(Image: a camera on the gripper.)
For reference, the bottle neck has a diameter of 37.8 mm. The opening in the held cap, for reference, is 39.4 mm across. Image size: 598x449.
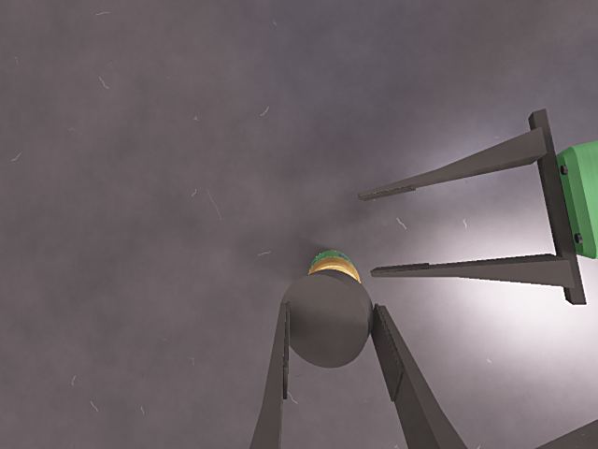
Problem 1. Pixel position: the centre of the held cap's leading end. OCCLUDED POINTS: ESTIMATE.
(331, 310)

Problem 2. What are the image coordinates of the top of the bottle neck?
(334, 292)

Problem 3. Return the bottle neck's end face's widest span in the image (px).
53 px

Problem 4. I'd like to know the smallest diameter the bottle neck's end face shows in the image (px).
51 px

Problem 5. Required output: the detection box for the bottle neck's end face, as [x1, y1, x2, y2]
[308, 266, 360, 318]

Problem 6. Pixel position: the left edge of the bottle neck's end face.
(308, 291)

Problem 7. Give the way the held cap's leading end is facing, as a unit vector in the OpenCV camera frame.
[0.42, -0.02, 0.91]

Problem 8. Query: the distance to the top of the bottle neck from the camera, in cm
19.7 cm

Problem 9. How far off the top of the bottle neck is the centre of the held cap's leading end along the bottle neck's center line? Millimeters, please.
Can't tell exactly when looking along the axis: about 30 to 50 mm. A side view would settle it.

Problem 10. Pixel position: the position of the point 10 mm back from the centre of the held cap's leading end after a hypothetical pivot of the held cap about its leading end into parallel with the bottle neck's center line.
(331, 316)

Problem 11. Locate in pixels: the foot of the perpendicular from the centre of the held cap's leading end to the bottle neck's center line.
(337, 315)

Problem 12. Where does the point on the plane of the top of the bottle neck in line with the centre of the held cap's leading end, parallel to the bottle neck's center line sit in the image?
(330, 288)

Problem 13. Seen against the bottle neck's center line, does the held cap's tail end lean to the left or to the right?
left

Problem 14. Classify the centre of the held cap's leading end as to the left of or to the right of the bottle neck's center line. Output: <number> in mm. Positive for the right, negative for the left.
-2.9

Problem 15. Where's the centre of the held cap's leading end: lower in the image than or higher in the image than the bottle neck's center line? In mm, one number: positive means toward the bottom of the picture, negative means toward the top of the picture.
-2.9

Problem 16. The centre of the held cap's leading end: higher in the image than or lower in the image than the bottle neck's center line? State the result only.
higher
